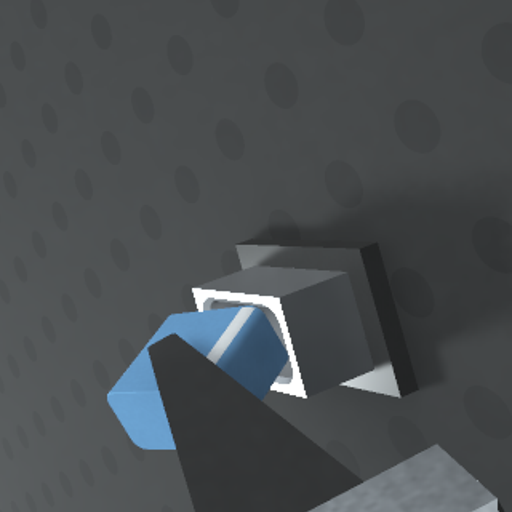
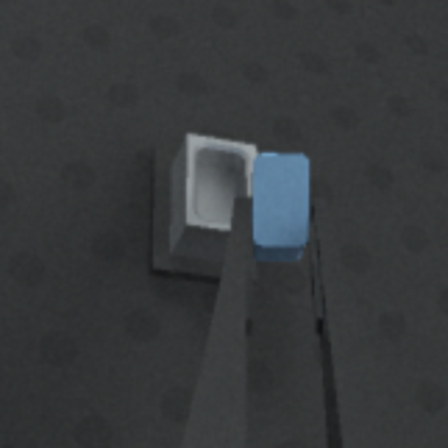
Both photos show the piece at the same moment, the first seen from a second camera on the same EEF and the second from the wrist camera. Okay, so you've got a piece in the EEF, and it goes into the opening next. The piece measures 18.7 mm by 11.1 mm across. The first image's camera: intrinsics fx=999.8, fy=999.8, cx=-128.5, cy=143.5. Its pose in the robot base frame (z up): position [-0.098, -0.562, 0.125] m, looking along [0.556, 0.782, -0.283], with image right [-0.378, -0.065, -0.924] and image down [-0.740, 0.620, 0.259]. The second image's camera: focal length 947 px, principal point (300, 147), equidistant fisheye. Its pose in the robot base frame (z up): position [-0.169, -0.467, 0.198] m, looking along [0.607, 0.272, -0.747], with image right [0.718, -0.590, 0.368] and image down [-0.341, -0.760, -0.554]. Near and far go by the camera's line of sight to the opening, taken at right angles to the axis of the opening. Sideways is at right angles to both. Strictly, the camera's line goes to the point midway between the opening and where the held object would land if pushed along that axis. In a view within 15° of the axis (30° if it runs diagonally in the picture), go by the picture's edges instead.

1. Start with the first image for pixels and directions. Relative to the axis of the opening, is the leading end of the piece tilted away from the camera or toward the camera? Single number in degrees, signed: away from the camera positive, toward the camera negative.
15

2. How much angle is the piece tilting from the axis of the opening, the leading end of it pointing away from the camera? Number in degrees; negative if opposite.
15
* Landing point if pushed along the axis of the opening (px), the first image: (298, 309)
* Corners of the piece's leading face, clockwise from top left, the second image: (251, 176), (301, 177), (301, 261), (250, 261)
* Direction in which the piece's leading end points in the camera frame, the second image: [-0.07, 0.26, 0.96]
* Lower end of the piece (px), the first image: (226, 337)
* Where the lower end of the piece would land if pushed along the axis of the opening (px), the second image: (254, 250)

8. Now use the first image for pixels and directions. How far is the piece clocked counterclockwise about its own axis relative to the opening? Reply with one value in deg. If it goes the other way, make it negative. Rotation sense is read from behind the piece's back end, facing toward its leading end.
1

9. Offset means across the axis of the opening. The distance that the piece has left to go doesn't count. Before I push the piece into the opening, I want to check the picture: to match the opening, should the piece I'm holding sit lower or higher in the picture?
lower

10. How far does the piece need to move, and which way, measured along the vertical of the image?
1.5 mm toward the bottom
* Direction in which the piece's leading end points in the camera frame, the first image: [0.64, -0.50, 0.58]
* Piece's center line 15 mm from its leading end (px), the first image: (183, 396)

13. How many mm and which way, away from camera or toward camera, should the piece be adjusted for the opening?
18.5 mm away from the camera.

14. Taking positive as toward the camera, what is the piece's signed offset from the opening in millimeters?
+18.5 mm
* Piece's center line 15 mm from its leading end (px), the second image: (279, 205)
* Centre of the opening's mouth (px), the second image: (223, 183)
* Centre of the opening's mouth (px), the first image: (245, 339)
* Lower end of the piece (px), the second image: (276, 218)
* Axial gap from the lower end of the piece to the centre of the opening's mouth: 14.7 mm
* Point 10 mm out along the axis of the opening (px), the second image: (236, 160)
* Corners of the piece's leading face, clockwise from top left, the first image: (163, 314), (259, 303), (293, 361), (196, 367)
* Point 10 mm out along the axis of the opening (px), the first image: (200, 356)

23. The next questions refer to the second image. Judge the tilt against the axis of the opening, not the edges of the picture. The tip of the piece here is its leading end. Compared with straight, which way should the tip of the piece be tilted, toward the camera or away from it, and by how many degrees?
Toward the camera, 27°

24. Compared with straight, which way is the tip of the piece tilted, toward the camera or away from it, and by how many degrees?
Away from the camera, 27°
